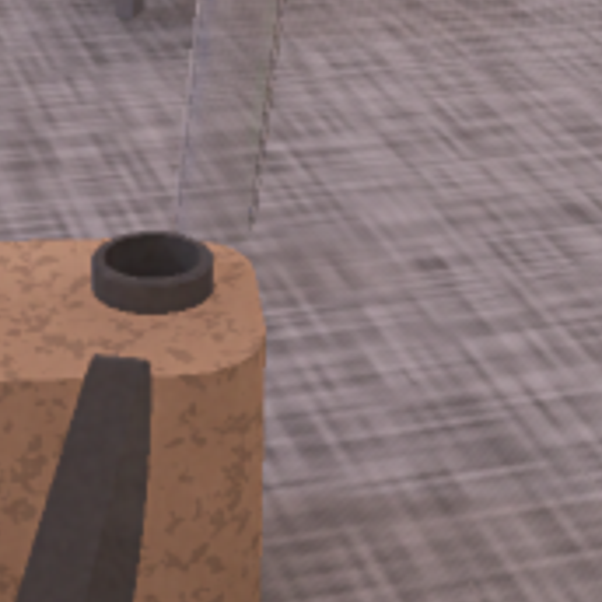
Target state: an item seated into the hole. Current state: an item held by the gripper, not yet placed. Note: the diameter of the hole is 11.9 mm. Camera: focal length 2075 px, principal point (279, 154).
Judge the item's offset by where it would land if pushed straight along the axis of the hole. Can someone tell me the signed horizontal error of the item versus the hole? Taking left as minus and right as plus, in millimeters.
+6.7 mm
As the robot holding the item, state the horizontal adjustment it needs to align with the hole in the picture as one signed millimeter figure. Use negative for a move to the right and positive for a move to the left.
+6.7 mm
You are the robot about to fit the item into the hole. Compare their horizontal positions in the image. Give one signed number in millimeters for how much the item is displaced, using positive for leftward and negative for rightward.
-6.7 mm
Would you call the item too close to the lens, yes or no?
Yes
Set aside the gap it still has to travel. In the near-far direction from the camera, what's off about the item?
It's too near the camera.
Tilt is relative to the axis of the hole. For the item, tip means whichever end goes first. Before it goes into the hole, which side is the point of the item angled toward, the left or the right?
It's angled toward the left.
